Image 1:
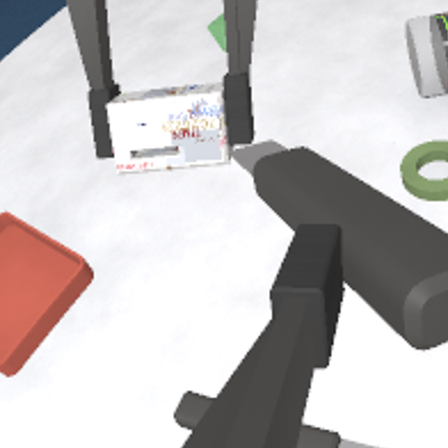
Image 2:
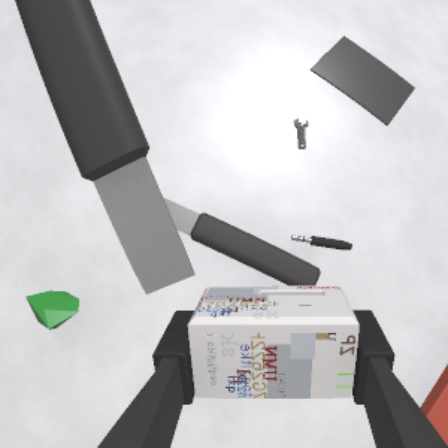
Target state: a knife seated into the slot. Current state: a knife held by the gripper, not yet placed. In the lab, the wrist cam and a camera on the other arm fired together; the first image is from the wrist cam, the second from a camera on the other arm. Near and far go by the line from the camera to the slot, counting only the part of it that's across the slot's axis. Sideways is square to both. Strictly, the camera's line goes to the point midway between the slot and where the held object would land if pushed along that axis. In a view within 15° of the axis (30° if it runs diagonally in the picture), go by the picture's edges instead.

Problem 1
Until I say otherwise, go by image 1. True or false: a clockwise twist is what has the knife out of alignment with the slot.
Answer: False
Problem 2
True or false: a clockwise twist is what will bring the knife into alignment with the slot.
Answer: True
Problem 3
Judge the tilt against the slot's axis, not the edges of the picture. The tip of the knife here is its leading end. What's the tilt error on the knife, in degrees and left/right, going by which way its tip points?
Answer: 16° left
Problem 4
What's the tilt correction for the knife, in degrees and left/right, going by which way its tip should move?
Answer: 16° right
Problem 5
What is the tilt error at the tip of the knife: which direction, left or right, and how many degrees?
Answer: Left, 16°
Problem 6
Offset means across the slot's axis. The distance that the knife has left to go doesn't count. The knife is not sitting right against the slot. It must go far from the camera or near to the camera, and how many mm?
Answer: Far from the camera, by 18 mm.
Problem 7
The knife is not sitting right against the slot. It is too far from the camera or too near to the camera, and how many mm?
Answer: Too near to the camera, by 18 mm.
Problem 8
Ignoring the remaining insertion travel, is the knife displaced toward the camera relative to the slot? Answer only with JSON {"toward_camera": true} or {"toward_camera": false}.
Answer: {"toward_camera": true}
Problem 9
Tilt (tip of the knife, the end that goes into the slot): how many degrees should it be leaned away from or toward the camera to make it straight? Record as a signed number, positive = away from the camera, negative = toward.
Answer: -11°
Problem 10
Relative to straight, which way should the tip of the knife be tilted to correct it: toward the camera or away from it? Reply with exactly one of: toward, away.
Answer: toward
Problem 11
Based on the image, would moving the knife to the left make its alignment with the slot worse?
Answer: No
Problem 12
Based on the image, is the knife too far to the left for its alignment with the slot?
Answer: No
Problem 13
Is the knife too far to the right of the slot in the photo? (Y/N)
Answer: Y
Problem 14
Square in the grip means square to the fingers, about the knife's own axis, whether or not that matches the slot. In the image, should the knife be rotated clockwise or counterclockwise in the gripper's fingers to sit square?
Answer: clockwise
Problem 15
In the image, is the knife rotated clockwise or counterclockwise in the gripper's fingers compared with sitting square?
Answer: counterclockwise
